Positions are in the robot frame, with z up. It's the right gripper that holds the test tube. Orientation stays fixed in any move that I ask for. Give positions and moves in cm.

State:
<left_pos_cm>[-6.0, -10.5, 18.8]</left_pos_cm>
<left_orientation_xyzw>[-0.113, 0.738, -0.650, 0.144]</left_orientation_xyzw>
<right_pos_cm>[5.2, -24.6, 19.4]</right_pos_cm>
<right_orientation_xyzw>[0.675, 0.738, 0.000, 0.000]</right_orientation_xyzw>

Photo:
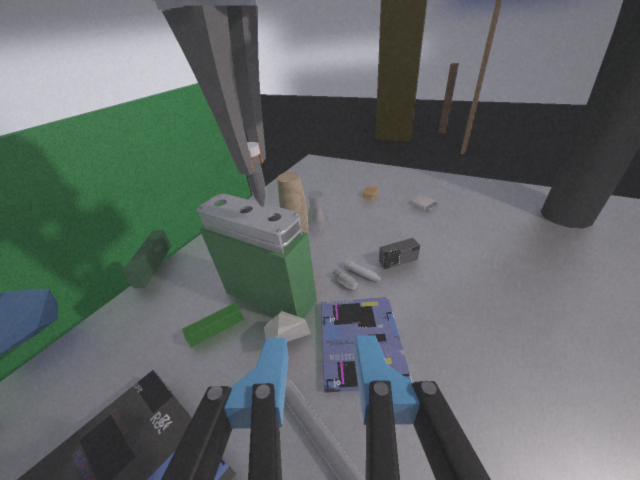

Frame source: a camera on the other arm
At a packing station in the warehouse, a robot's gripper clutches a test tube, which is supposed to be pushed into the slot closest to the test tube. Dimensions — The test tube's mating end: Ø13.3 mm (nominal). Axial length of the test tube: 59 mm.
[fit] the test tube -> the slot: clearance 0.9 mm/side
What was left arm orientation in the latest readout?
[-0.113, 0.738, -0.650, 0.144]
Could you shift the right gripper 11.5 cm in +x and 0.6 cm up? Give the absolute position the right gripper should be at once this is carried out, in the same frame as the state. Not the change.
[16.7, -24.6, 20.0]
